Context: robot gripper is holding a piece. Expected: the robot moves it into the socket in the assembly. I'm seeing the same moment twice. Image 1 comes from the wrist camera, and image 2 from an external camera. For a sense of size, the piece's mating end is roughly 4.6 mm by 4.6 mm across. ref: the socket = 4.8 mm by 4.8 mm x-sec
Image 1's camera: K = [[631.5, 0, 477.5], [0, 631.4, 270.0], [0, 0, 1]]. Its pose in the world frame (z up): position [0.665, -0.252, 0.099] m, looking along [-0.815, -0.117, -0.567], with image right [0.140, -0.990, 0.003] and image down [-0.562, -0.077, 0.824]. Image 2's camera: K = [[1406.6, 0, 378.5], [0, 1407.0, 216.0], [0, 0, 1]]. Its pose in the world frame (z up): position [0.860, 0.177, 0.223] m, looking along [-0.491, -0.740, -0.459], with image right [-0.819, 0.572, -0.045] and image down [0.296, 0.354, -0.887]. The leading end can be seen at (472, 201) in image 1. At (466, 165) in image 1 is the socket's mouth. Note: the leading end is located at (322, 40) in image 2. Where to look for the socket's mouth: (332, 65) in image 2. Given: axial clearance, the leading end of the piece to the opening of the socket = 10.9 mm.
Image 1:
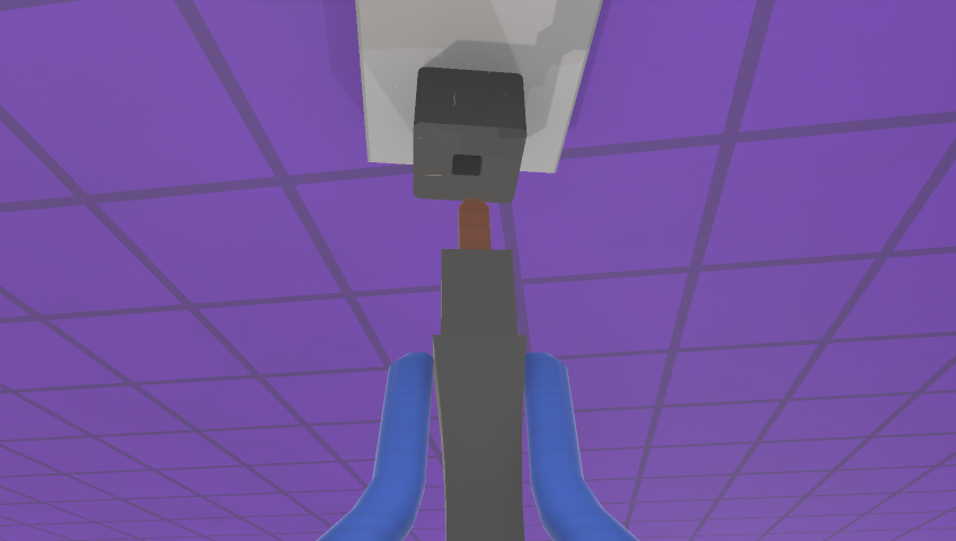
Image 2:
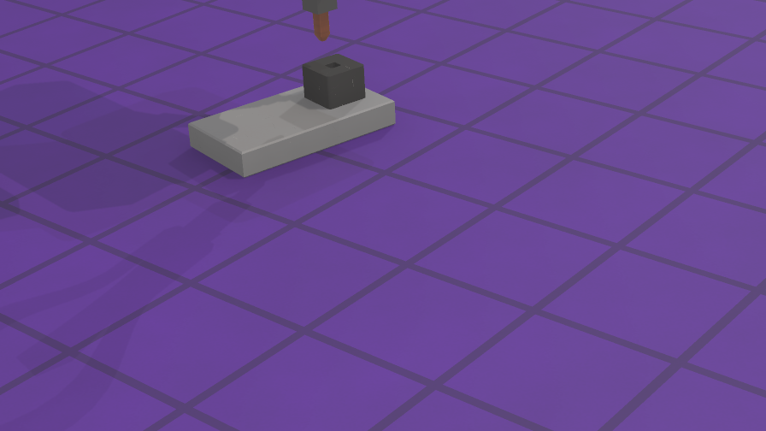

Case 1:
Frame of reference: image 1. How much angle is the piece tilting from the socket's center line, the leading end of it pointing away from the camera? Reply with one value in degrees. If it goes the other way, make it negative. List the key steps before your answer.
Leading end at (472, 201)
30 mm back along its center line: (478, 381)
If it were straight, that would be at (472, 381)
The difference has a component of 0.1 px away from the camera
At about 3.31 px/mm, that's 0.1 / 3.31 = 0.0 mm
Its rear end leans asin(0.0 / 30) = 0° that way
Answer: 0
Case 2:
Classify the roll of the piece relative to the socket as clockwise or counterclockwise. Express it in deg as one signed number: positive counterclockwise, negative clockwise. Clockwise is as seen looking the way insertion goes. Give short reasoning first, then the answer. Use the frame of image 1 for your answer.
Across its leading end, its midline runs from (466, 201) to (479, 201)
Matched to the socket, that would run from (466, 201) to (479, 202)
So it's rolled about 2° counterclockwise
Answer: 2
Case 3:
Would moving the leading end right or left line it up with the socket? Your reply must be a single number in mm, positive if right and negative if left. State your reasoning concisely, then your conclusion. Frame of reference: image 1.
Leading end at (472, 201), socket at (466, 165)
Gap along the axis ≈ 10.9 mm
Pushed straight in, it lands at (473, 151)
Its miss has a component of 6.1 px right
Scale that way ≈ 6.01 px/mm
Offset = 6.1 / 6.01 = 1.0 mm
Answer: -1.0
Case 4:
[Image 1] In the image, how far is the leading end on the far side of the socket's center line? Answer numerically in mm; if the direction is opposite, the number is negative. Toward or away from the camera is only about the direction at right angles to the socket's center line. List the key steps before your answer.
Image 1: leading end at (472, 201), socket at (466, 165)
Image 2: leading end at (322, 40), socket at (332, 65)
Let g be the gap along the axis, d the offset away from image 1's camera, and s the offset to the right in image 1
s ≈ 1.0 mm
In image 1 it looks 5.5 mm out along the axis: 0.72 g + 0.69 d = 5.5
In image 2 it looks -3.3 mm across the axis (right is positive): 0.78 d - 0.63 s = -3.3
Solving: g = 10.9 mm, d = -3.4 mm
Answer: -3.4
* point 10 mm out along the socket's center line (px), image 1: (466, 211)
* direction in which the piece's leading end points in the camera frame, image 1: [-0.03, -0.82, 0.57]
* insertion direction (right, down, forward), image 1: [0.00, -0.82, 0.57]
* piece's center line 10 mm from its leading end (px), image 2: (320, 15)
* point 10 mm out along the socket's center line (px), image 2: (331, 40)
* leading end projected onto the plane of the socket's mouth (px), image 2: (324, 66)
